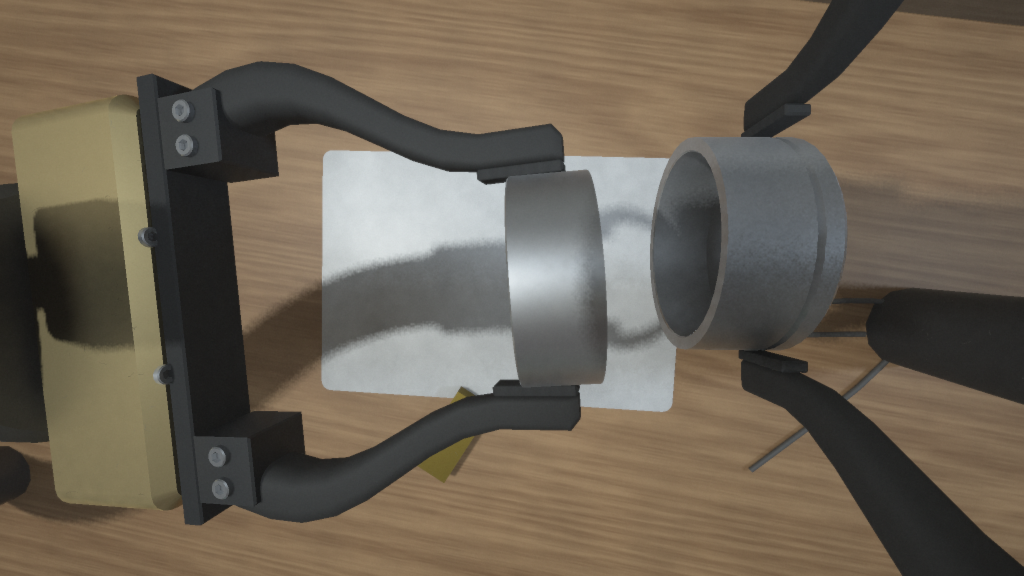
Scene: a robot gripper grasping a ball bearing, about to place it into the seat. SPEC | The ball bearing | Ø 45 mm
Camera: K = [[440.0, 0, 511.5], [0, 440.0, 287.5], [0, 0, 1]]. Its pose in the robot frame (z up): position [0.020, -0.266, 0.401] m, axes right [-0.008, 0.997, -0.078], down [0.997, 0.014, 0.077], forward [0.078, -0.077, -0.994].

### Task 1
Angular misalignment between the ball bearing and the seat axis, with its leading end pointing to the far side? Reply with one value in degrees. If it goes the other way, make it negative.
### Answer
-3
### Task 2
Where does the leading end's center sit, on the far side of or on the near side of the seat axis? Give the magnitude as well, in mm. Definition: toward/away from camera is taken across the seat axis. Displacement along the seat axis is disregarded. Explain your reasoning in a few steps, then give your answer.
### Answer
Leading end at (591, 277), seat at (679, 245)
Gap along the axis ≈ 25.0 mm
Pushed straight in, it lands at (708, 278)
Its miss has a component of 29.8 px to the near side
Scale that way ≈ 1.66 px/mm
Offset = 29.8 / 1.66 = 18.0 mm
Final answer: near side, 18.0 mm
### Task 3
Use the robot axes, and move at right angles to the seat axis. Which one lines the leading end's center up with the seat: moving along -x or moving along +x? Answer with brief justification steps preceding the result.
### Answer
Move toward the bottom of the picture ≈ -7.5 mm, along [1.00, 0.00, 0.01]
Move to the far side ≈ 17.9 mm, along [0.01, -0.06, -1.00]
x: -7.5 × 1.0 + 17.9 × 0.01 = -7.3 mm
Final answer: -x
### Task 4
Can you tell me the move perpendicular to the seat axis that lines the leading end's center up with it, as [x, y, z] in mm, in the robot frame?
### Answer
[-7.3, -1.0, -18.0]
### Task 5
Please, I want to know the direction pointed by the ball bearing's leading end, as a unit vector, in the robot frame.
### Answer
[-0.08, 1.00, 0.00]
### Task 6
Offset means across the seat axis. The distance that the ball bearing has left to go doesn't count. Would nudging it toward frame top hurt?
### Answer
No
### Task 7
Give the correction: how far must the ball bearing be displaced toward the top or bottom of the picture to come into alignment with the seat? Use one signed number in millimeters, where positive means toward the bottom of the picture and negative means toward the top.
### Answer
-7.5 mm
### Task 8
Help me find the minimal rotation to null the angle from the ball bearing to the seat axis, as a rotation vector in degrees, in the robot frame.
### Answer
[-3, 0, -5]
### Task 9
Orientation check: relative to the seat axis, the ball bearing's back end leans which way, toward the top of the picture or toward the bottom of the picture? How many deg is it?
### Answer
down, 5°
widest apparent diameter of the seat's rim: 185 px
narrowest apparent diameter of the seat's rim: 67 px
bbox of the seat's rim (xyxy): [653, 151, 720, 336]
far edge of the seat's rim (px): (653, 247)
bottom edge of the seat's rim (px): (676, 334)
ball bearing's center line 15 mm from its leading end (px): (522, 282)
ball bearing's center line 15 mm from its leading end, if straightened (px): (521, 276)
